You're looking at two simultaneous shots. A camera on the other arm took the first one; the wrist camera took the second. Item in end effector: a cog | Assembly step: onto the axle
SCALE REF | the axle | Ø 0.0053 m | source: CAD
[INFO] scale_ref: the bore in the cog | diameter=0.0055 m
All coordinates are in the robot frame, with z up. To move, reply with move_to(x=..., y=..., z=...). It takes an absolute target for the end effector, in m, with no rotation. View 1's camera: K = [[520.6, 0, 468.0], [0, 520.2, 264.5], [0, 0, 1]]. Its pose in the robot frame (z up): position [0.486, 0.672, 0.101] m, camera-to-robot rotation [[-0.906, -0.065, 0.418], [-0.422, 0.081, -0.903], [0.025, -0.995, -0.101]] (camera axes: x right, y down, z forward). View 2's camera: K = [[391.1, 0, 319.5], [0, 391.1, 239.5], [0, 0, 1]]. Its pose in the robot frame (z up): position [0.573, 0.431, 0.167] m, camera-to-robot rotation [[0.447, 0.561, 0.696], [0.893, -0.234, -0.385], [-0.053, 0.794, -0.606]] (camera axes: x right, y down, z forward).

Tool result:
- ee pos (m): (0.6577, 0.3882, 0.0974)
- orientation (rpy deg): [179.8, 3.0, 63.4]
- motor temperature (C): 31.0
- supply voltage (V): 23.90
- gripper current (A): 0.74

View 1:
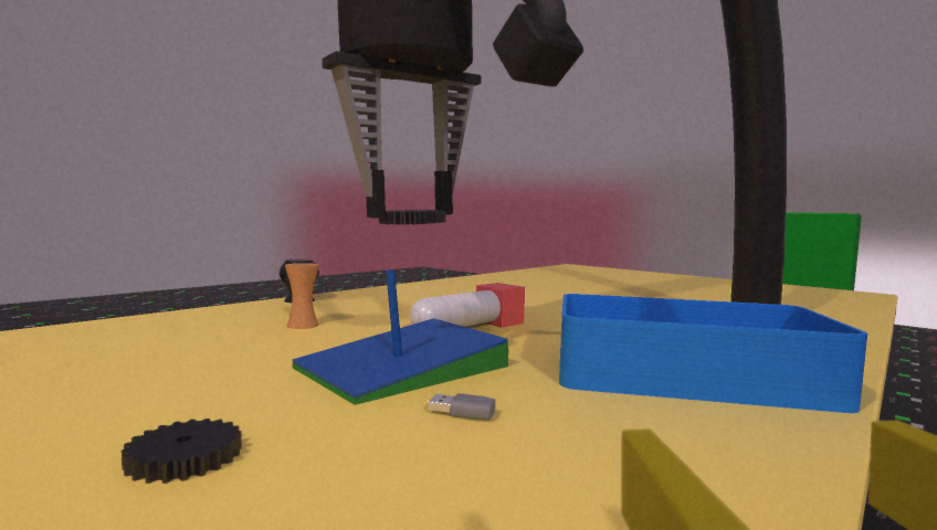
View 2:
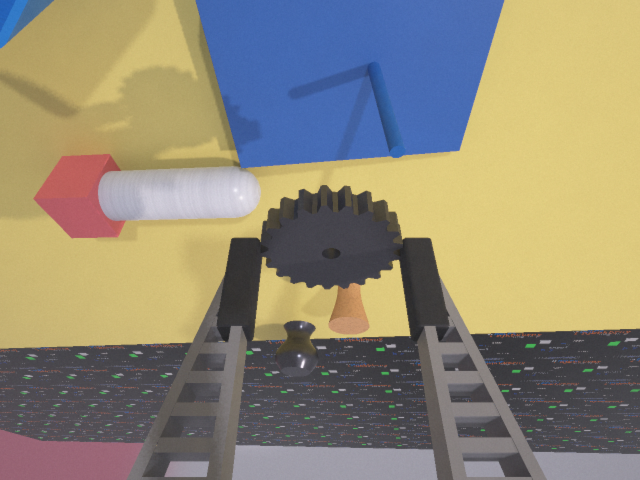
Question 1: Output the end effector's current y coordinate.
0.3882

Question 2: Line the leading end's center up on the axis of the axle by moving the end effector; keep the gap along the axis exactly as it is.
move_to(x=0.6603, y=0.4137, z=0.0945)

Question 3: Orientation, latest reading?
[179.8, 3.0, 63.4]
